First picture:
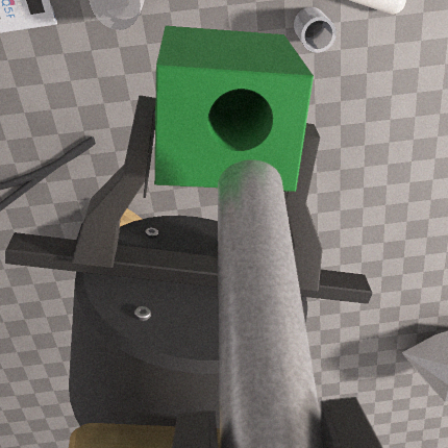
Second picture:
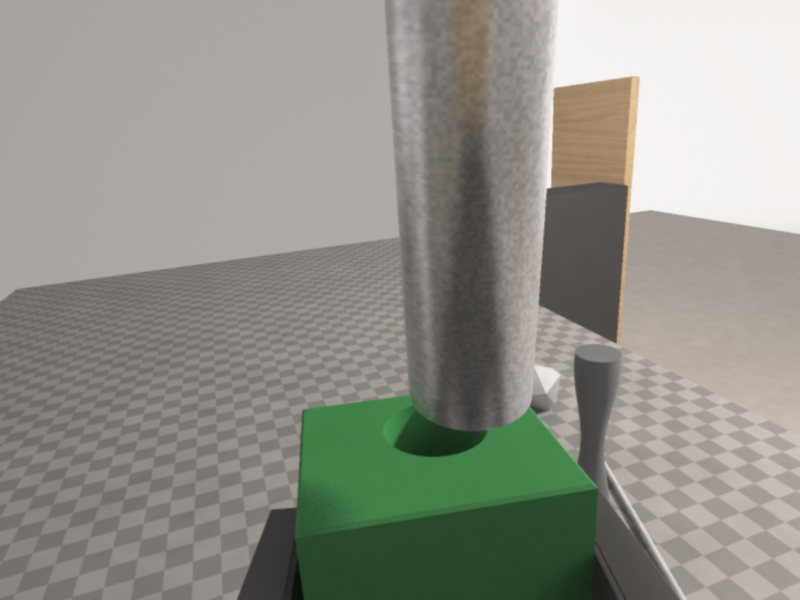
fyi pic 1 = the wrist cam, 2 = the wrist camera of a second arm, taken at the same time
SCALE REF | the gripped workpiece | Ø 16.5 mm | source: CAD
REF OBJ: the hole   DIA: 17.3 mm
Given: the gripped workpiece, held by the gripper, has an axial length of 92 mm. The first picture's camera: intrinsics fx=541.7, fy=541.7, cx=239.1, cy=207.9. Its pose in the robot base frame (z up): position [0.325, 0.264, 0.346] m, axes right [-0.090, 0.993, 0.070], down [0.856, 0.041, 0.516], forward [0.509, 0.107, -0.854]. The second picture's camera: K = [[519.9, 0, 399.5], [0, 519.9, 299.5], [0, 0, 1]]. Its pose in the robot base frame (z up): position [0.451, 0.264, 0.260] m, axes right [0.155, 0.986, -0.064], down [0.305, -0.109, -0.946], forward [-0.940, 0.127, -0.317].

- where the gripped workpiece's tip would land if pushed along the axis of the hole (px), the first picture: (245, 165)
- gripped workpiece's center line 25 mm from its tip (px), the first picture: (255, 255)
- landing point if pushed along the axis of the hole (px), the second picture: (472, 469)
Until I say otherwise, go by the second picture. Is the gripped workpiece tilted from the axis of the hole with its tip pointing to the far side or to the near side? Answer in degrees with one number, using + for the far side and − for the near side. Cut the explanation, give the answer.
10
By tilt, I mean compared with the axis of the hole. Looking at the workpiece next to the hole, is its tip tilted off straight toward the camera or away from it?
Its tip is tilted off away from the camera.
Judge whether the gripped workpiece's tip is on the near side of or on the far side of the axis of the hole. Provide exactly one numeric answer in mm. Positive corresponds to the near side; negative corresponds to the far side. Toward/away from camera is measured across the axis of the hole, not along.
12.0
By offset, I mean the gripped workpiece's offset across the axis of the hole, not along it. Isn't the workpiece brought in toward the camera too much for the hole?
Yes
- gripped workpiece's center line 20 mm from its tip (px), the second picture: (469, 252)
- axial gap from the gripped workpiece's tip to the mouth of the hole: 12.6 mm
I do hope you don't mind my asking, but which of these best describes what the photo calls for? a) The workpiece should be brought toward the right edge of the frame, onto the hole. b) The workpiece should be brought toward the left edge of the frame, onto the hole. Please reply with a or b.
b
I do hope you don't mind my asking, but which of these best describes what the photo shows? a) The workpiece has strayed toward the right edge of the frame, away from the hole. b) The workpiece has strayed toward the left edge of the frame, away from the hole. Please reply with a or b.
a
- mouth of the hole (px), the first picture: (240, 120)
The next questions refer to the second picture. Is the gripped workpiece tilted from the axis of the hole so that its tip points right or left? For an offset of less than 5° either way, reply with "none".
none
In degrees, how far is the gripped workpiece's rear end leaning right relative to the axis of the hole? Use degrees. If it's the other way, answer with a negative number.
1
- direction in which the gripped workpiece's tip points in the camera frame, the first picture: [-0.04, -0.63, 0.77]
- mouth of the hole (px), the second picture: (435, 427)
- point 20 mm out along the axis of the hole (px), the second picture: (428, 312)
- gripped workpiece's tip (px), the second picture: (469, 389)
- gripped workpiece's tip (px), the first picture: (249, 186)
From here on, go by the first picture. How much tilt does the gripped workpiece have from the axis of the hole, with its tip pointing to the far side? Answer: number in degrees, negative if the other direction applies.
-10
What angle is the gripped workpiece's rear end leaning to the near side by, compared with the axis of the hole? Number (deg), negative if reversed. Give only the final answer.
-10
